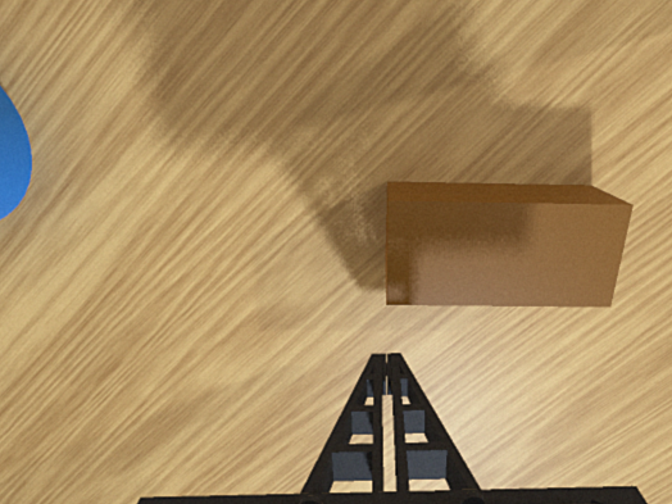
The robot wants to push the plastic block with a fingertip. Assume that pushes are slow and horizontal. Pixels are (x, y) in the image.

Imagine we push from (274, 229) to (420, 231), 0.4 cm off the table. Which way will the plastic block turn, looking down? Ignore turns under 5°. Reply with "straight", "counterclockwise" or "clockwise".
straight
